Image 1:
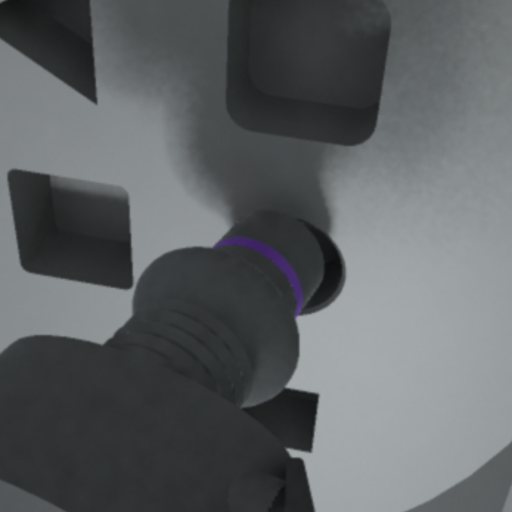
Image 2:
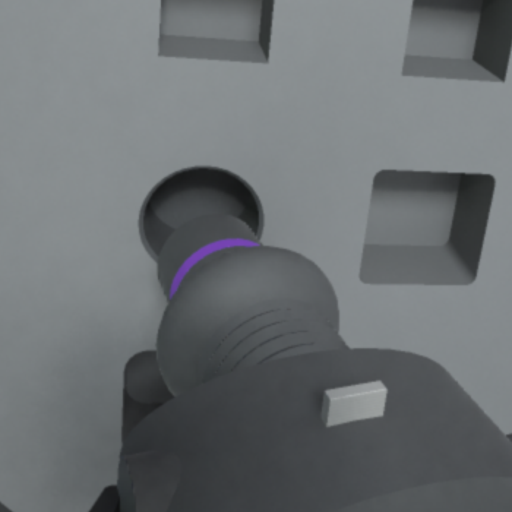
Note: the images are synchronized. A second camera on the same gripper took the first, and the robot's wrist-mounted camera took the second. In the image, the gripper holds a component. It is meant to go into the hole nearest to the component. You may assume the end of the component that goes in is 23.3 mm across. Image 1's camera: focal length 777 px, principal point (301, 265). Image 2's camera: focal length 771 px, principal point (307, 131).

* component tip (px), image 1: (278, 254)
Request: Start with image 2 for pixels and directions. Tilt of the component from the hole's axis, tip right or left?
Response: left
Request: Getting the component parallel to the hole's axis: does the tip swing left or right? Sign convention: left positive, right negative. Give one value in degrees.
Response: -13
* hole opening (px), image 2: (202, 223)
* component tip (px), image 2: (208, 259)
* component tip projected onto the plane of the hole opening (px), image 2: (207, 249)
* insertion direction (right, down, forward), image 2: [-0.16, -0.34, 0.93]
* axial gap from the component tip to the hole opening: 4.5 mm
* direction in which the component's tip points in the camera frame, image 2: [-0.38, -0.33, 0.86]
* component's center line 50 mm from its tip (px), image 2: (290, 401)
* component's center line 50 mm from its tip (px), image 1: (158, 394)
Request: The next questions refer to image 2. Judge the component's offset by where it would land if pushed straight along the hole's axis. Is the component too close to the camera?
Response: No.
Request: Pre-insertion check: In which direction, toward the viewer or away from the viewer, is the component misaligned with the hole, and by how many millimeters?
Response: Away from the viewer, 6.7 mm
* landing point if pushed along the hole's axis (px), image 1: (282, 243)
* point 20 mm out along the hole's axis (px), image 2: (205, 268)
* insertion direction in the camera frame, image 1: [0.18, -0.55, 0.82]
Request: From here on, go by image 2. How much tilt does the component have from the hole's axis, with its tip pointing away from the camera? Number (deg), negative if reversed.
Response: -1
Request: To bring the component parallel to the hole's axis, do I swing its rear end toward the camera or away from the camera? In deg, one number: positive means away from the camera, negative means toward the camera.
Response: -1
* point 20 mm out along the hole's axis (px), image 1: (269, 320)
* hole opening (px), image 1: (287, 268)
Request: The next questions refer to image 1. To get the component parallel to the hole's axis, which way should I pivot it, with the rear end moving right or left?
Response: right
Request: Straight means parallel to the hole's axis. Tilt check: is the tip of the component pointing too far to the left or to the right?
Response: right
